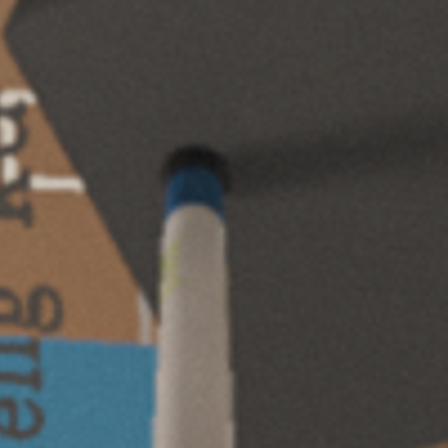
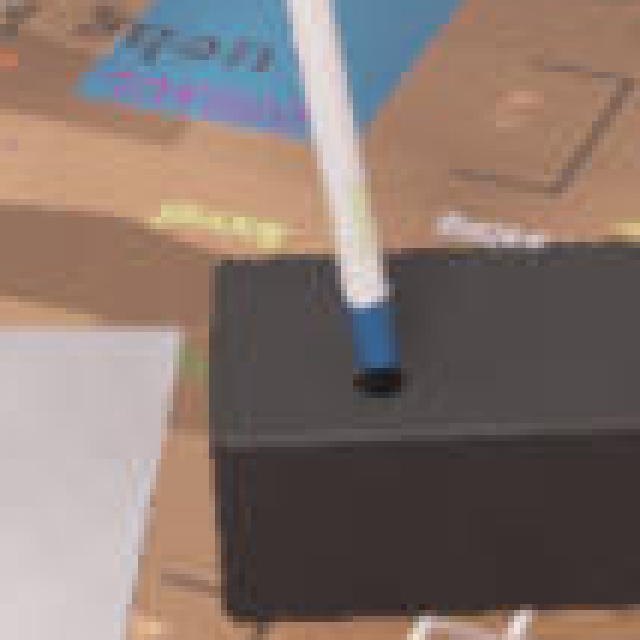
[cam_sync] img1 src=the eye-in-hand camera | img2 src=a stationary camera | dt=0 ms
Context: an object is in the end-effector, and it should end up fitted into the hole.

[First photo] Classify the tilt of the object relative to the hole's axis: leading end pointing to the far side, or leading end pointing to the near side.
Far side
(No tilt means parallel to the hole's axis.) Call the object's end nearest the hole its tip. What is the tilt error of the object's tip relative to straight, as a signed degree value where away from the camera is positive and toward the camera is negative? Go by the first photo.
+11°
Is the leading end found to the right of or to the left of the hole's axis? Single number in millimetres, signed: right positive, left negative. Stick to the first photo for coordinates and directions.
0.0
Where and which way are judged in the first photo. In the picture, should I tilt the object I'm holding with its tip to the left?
No
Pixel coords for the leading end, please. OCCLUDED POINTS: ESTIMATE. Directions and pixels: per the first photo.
(194, 190)
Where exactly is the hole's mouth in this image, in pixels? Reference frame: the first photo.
(196, 176)
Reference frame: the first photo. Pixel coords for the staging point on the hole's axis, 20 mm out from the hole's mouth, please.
(181, 262)
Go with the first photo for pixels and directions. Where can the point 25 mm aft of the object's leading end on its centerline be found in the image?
(194, 270)
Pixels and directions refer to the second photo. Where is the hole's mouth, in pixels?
(380, 381)
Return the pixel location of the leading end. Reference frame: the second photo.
(379, 364)
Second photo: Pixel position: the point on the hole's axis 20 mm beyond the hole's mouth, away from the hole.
(376, 289)
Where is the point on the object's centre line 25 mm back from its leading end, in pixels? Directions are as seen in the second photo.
(355, 239)
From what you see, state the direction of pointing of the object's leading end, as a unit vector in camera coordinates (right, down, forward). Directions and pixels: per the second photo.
[0.18, 0.88, 0.44]
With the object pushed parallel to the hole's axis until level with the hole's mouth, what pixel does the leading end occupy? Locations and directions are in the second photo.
(380, 381)
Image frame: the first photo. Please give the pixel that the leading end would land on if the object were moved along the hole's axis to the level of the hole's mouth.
(196, 176)
